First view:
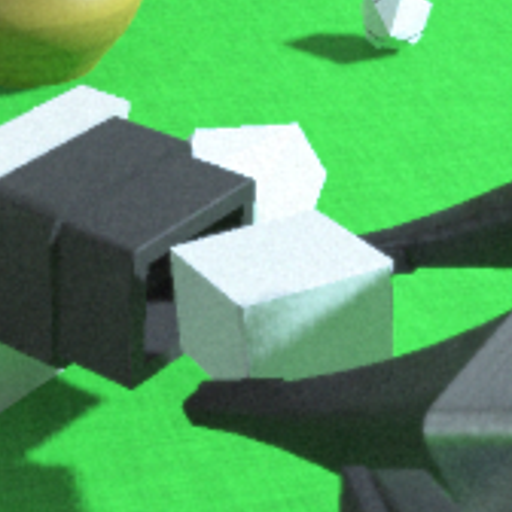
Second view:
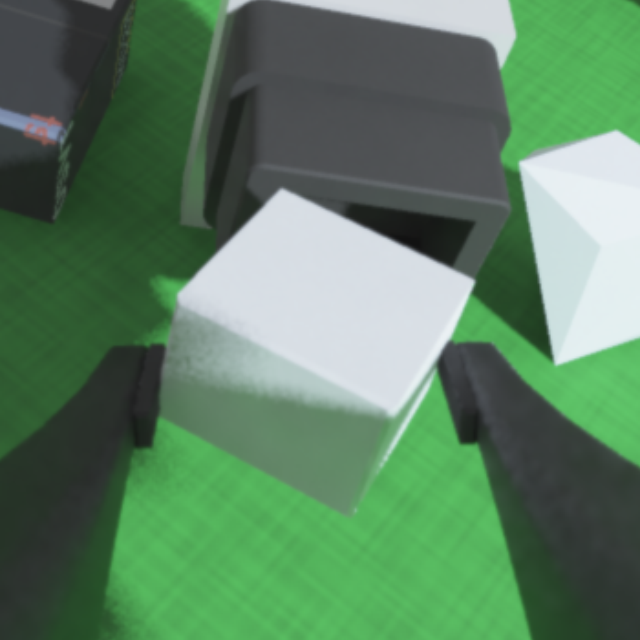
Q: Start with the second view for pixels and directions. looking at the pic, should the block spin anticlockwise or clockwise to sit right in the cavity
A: clockwise
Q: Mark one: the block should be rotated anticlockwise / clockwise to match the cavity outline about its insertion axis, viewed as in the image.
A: clockwise
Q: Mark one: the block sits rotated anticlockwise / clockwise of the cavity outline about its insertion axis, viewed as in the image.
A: anticlockwise
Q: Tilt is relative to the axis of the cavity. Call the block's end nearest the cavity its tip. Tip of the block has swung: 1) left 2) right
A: 2
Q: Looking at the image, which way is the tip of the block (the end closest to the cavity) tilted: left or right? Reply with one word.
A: right
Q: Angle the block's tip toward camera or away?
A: toward
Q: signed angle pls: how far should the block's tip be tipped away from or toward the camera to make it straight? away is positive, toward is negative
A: -19°
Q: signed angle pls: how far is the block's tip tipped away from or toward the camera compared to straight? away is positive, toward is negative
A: +19°
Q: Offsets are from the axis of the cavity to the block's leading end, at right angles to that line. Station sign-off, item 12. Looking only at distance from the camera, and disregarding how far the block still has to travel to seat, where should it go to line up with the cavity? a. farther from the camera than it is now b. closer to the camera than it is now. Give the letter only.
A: a
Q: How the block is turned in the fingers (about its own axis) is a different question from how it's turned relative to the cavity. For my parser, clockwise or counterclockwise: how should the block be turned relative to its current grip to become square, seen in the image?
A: counterclockwise
